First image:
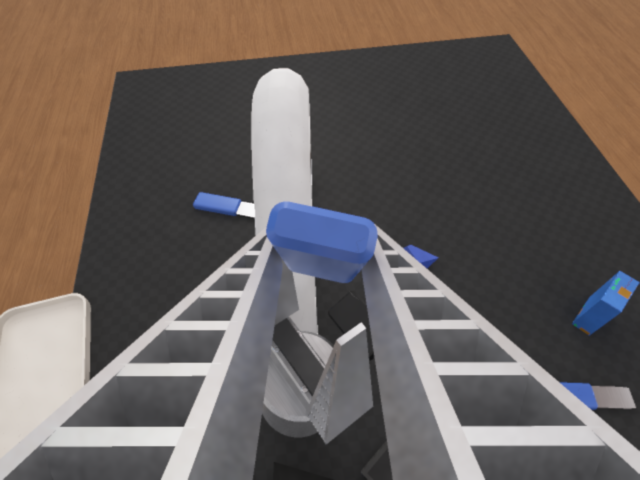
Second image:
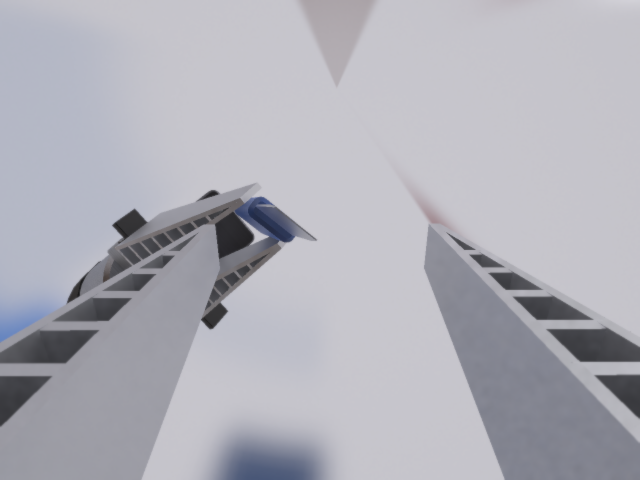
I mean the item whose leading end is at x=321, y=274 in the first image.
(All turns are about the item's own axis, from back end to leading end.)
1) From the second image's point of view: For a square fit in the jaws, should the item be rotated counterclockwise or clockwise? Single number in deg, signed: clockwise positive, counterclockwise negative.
+13
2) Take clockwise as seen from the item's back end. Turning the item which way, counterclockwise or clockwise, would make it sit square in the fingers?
Counterclockwise
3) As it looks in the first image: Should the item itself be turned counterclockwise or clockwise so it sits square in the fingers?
Counterclockwise
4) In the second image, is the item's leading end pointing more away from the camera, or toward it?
Toward
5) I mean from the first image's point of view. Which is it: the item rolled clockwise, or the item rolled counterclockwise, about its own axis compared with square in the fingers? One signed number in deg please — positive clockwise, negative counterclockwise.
+13
